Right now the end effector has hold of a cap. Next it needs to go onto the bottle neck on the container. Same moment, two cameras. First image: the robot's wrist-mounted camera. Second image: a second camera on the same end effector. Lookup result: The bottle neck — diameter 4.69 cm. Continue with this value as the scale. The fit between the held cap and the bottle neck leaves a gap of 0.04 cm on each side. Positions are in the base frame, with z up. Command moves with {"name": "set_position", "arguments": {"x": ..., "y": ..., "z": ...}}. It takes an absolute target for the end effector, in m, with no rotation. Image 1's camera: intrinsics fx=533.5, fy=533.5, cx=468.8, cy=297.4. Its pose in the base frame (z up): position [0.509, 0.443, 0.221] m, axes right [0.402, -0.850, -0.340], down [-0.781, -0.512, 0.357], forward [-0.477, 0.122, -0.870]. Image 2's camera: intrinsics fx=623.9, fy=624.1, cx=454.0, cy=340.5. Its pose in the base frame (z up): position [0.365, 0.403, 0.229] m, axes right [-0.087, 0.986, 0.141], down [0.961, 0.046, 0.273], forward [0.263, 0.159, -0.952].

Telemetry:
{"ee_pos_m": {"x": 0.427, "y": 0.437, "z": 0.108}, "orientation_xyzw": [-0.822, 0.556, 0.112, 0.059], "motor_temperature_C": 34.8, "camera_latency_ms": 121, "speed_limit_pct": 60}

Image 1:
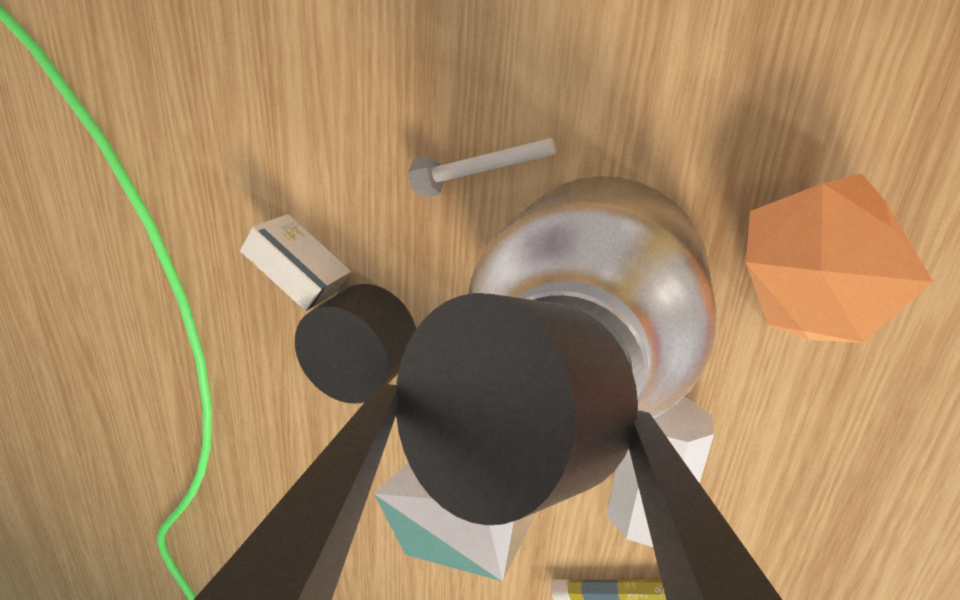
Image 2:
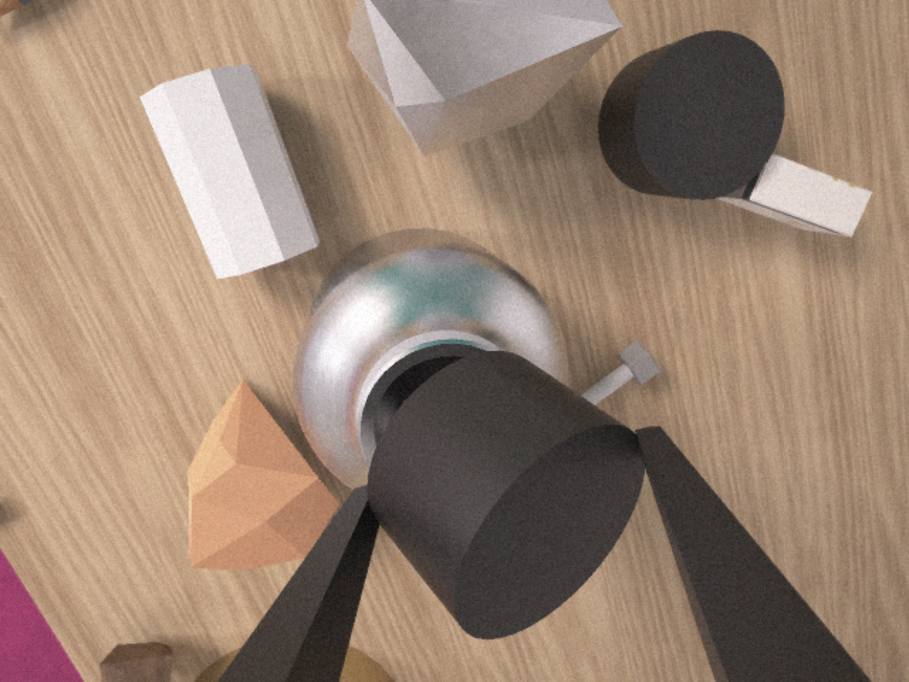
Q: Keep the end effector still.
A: {"name": "set_position", "arguments": {"x": 0.427, "y": 0.437, "z": 0.108}}
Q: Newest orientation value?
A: [-0.822, 0.556, 0.112, 0.059]
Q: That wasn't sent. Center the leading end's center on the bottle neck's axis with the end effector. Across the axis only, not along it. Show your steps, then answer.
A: Now at {"x": 0.427, "y": 0.437, "z": 0.108}
Move by {"x": 0.002, "y": -0.001, "z": 0.000}
x: 0.427 + 0.002 = 0.429
y: 0.437 - 0.001 = 0.436
z: 0.108 + 0.000 = 0.108
Answer: {"name": "set_position", "arguments": {"x": 0.429, "y": 0.436, "z": 0.108}}
